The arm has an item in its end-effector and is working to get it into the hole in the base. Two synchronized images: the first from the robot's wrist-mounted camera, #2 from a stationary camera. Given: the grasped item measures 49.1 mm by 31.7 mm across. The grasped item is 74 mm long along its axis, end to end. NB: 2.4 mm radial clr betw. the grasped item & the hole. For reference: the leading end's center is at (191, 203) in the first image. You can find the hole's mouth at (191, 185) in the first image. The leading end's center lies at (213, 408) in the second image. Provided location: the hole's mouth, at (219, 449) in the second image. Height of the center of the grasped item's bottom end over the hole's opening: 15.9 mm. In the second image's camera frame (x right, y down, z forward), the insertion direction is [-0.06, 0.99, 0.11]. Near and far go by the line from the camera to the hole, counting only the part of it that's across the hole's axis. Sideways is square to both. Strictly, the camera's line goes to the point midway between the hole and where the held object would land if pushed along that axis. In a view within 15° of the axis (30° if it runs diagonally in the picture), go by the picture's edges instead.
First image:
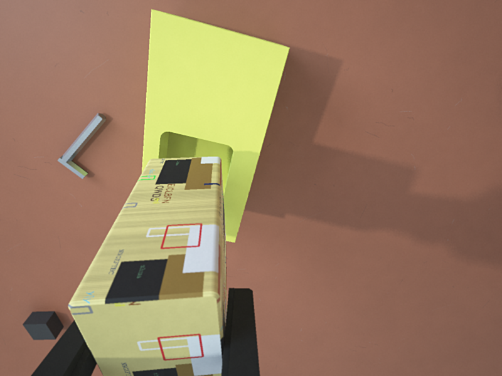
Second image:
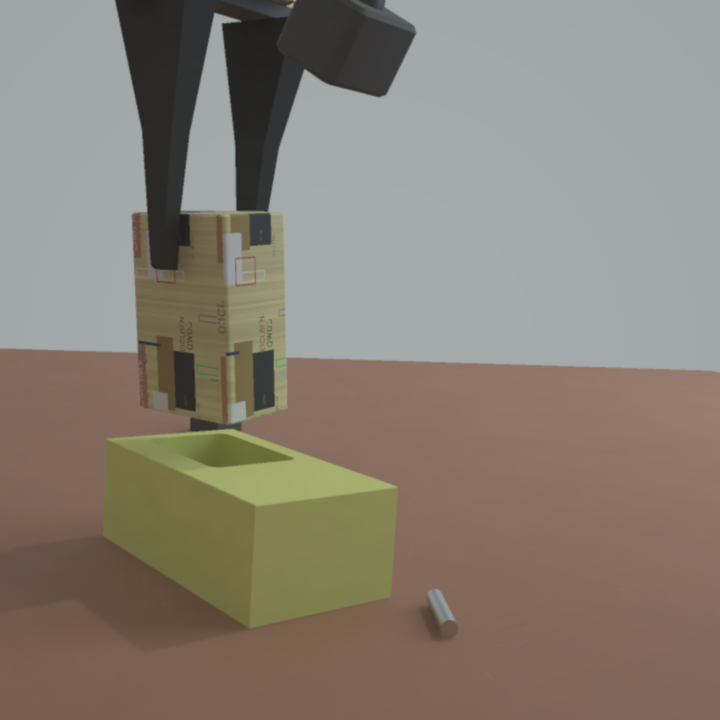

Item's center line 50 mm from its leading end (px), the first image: (175, 287)
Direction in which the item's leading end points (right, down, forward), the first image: [-0.09, -0.50, 0.86]
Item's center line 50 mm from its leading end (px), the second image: (209, 276)
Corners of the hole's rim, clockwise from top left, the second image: (144, 439), (224, 432), (298, 459), (213, 468)
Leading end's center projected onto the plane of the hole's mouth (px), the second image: (211, 449)
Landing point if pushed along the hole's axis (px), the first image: (196, 187)
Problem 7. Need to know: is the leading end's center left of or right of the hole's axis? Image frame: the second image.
Left
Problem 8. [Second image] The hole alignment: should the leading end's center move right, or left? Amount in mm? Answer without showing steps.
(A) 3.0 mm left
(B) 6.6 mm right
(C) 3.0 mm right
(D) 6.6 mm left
C
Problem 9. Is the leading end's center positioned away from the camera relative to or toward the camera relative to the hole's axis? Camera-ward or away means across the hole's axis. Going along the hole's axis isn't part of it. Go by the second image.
Toward
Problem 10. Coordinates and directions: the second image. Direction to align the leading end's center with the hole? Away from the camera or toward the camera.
Away
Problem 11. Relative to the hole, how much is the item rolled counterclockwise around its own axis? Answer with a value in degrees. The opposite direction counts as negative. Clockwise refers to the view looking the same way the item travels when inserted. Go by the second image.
14
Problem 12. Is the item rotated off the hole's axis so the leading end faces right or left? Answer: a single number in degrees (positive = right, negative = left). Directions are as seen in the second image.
4
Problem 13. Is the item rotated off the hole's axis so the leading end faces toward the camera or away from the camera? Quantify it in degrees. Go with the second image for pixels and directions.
Away, 3°
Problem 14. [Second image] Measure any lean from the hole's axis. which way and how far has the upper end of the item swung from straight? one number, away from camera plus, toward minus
-3°
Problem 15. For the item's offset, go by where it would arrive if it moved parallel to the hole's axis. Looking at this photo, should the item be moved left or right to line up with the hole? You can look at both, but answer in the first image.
It should be moved left.
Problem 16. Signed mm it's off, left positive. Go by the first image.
-3.2 mm
